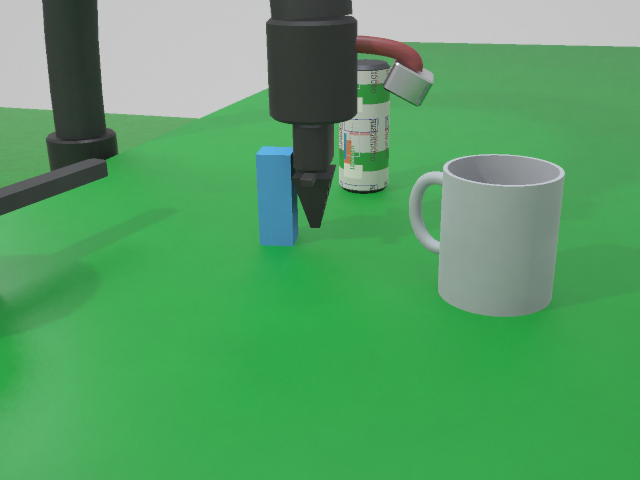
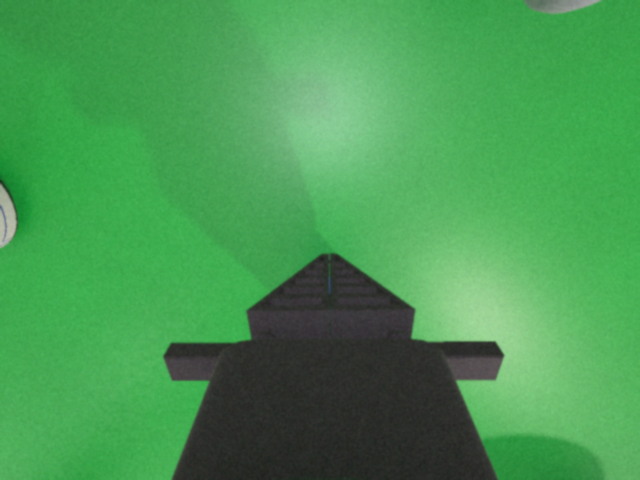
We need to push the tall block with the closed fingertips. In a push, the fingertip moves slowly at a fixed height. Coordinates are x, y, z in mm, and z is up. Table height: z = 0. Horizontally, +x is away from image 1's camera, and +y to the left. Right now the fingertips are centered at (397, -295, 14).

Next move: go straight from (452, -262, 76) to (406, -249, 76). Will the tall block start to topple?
Yes.
